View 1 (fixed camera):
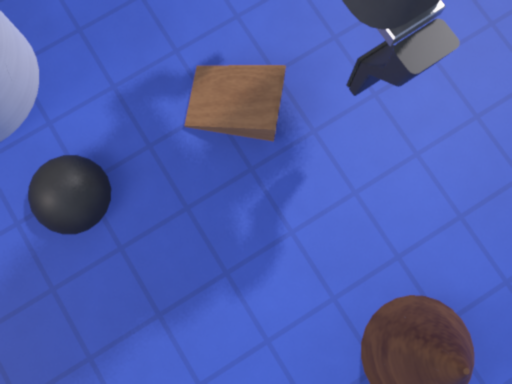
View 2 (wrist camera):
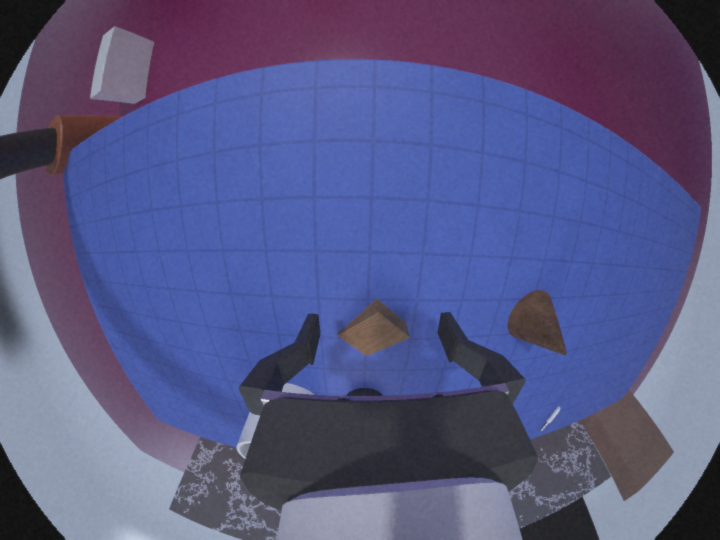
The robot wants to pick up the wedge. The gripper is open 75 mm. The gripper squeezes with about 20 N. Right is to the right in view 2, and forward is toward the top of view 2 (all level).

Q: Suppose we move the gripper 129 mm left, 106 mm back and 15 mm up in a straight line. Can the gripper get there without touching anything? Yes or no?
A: Yes
